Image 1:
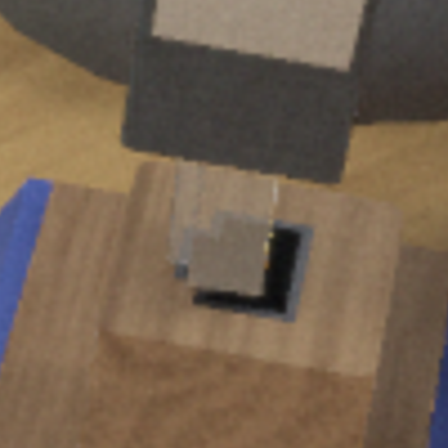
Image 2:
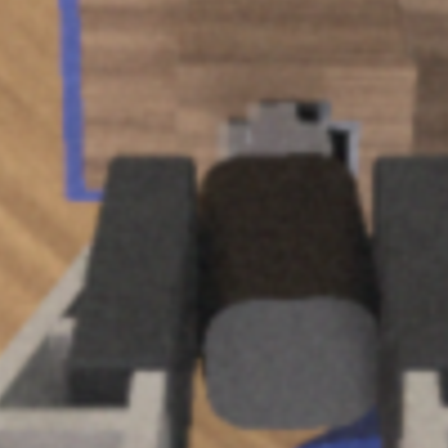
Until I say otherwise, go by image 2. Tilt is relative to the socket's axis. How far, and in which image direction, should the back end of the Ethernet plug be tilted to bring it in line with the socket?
2° to the left
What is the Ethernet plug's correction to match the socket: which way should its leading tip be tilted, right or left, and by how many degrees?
Right, 2 degrees
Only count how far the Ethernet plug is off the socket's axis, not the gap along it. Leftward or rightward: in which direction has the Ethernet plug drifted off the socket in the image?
Leftward
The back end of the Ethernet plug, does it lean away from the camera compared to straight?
No
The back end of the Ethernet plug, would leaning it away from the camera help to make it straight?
Yes
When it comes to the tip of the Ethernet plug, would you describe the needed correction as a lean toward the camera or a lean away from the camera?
Toward
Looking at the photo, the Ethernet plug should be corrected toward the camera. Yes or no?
No
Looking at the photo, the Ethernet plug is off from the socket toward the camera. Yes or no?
Yes
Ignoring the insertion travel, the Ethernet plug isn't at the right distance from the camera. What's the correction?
Move it farther from the camera.
